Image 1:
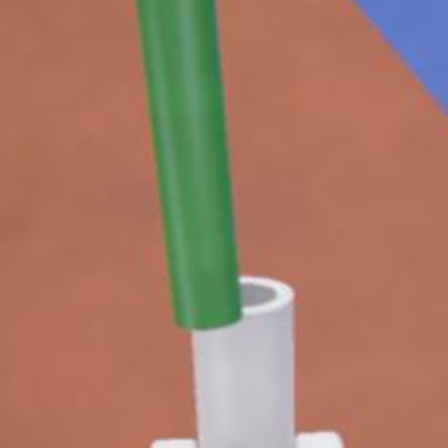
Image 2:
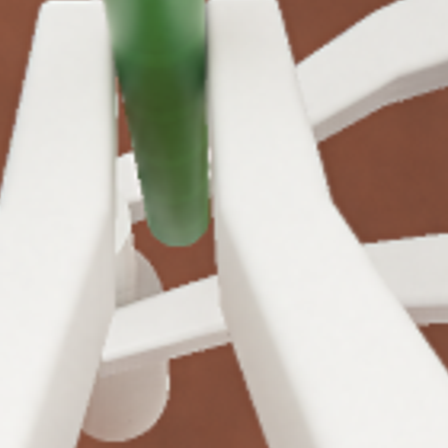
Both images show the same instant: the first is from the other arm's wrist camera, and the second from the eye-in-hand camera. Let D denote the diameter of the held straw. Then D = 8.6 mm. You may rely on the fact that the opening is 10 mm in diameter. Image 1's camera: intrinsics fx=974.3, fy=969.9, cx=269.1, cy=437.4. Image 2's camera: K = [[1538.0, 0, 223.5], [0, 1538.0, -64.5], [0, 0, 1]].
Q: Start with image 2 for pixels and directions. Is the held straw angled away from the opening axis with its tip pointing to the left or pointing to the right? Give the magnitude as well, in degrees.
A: right, 2 degrees

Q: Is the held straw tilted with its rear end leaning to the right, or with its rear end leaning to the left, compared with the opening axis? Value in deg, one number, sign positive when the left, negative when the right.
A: +2

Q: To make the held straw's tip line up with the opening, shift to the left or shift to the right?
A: left

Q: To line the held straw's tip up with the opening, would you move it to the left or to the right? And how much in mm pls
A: left, 13.5 mm

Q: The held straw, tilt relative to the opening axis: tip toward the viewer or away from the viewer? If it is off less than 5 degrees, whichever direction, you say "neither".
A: neither
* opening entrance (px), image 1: (241, 294)
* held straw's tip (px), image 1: (208, 318)
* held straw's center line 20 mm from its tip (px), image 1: (191, 153)
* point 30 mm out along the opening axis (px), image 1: (233, 62)
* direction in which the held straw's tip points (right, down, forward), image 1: [0.07, 0.89, 0.44]
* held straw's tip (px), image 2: (178, 215)
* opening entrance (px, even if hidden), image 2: (78, 221)
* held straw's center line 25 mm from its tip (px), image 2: (173, 168)
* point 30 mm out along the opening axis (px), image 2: (62, 150)
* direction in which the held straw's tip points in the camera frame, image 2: [0.00, 0.39, 0.92]
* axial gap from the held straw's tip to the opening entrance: 1.8 mm
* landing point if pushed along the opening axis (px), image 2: (178, 218)
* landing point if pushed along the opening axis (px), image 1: (209, 331)
